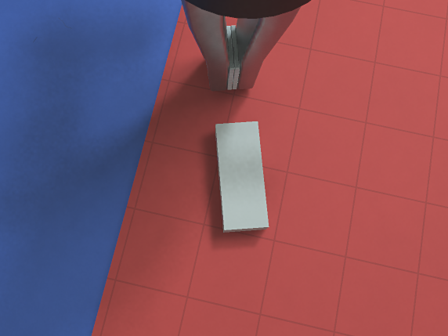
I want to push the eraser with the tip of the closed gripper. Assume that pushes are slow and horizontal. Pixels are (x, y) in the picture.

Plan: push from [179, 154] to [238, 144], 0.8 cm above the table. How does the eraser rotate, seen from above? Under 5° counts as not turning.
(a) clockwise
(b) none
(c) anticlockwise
a
